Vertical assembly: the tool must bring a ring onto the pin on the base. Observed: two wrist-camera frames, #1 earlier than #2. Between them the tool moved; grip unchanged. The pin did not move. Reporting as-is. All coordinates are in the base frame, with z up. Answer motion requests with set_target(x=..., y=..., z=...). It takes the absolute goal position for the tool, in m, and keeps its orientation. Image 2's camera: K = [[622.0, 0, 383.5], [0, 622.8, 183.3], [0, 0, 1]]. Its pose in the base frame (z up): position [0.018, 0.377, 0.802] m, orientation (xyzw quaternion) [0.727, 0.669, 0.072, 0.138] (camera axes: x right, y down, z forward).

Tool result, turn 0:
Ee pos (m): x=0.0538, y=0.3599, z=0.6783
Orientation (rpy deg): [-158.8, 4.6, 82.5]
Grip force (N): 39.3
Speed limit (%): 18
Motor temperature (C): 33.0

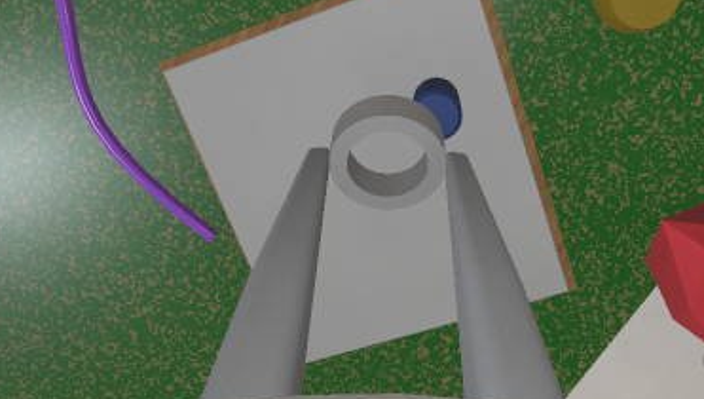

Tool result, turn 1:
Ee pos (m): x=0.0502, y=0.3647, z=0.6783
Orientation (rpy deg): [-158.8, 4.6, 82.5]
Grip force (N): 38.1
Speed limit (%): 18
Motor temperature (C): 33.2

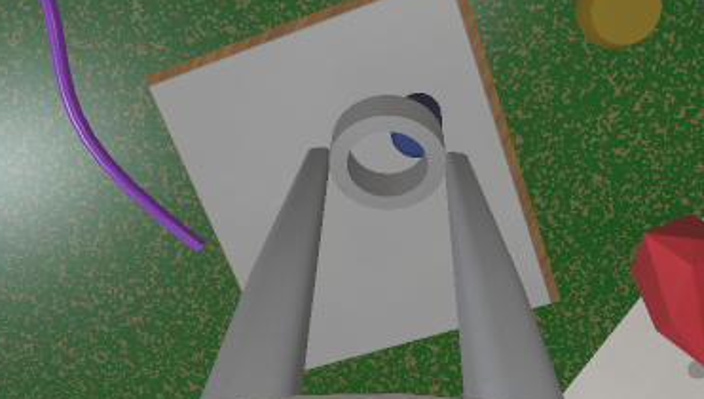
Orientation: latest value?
[-158.8, 4.6, 82.5]

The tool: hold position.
set_target(x=0.0502, y=0.3647, z=0.6783)

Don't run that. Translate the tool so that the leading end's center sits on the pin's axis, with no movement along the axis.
set_target(x=0.0510, y=0.3703, z=0.6783)
